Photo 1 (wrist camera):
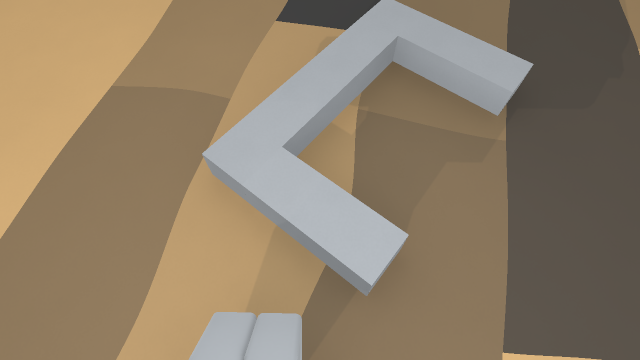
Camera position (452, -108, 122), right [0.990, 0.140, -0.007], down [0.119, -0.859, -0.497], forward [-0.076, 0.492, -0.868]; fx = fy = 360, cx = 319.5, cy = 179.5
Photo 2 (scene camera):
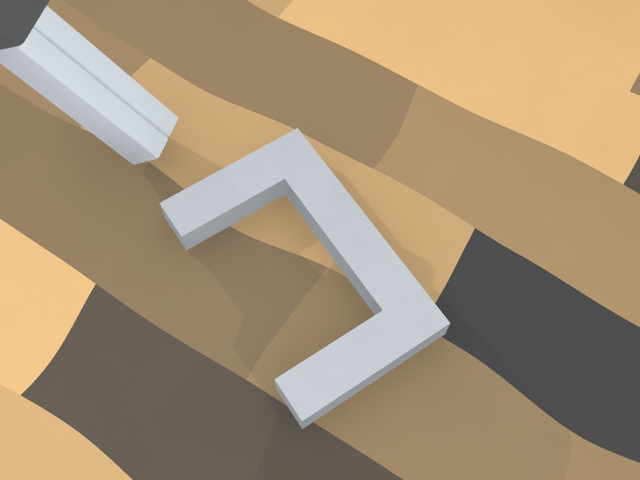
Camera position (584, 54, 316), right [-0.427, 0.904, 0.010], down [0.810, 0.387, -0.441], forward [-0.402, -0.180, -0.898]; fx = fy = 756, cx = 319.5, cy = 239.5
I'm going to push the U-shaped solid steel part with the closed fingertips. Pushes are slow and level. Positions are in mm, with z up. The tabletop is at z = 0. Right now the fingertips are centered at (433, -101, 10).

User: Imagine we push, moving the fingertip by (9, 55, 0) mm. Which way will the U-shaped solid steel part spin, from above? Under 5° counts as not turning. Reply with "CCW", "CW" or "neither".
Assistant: neither
